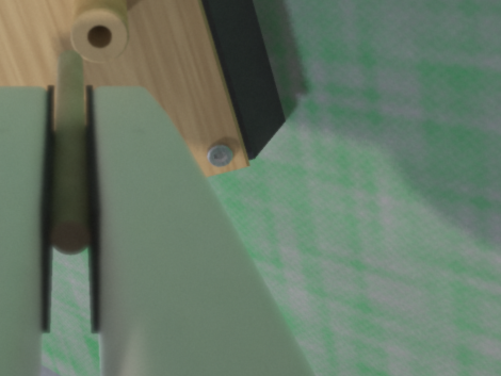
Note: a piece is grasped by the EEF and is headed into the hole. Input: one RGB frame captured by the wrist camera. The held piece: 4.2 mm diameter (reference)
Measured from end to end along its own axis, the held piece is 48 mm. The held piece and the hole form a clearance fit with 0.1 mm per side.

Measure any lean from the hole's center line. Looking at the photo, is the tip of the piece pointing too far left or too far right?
It's pointing too far left.
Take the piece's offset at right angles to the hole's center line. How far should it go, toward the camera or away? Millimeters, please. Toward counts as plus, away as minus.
+1 mm
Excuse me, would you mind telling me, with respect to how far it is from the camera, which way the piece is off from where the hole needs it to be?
Too far from the camera
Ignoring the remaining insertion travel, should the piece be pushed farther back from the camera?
No.
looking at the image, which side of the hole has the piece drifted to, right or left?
left
